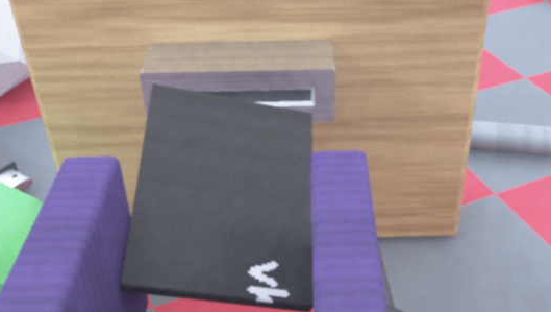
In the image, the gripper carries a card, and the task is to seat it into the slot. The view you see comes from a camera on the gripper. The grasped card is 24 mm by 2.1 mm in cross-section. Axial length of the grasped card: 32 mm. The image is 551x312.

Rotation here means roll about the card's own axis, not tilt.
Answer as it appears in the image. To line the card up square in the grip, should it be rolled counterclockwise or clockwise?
counterclockwise
